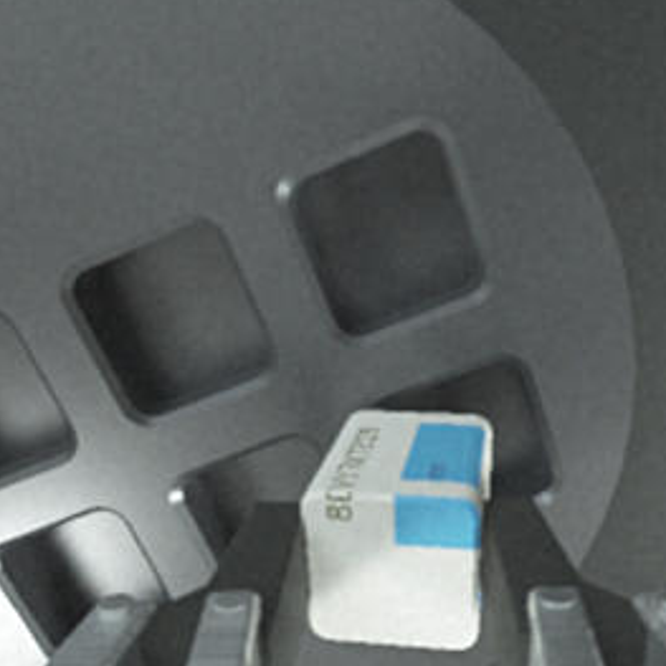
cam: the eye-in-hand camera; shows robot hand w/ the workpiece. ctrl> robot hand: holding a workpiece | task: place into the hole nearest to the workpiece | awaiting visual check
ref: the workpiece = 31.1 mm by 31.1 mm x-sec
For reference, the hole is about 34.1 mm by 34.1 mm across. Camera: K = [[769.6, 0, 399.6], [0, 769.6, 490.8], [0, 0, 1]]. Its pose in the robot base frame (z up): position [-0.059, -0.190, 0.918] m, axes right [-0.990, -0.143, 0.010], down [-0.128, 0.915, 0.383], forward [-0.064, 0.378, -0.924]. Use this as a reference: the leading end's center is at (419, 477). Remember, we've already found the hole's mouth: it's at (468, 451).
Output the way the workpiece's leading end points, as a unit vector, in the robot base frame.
[-0.15, -0.09, -0.99]
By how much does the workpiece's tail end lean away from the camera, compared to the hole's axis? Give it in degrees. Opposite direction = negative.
2
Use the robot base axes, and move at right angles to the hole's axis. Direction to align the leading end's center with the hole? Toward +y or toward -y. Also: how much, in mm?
-y, 5.8 mm
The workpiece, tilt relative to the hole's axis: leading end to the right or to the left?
right
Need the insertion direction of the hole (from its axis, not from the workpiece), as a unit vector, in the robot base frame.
[0.00, 0.00, -1.00]
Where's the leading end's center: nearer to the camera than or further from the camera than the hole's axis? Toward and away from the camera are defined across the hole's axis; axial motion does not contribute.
further
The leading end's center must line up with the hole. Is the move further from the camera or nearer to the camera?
nearer
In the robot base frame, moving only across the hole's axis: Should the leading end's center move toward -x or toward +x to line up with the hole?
-x
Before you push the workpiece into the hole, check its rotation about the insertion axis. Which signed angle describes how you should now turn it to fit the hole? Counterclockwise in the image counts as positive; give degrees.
+20°
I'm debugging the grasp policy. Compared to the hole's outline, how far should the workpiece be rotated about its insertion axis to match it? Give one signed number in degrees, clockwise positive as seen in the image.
-20°
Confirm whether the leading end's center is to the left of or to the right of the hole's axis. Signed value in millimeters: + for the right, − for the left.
-11.9
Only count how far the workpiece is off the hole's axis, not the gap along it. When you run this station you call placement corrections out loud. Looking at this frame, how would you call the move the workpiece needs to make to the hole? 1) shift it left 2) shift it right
2
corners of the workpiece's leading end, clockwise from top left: (352, 413), (486, 418), (482, 538), (357, 530)
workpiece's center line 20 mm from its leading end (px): (406, 519)
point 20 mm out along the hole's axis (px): (477, 484)
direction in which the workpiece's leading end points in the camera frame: [0.15, -0.44, 0.89]
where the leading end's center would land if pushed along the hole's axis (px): (418, 469)
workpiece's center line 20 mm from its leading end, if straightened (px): (422, 514)
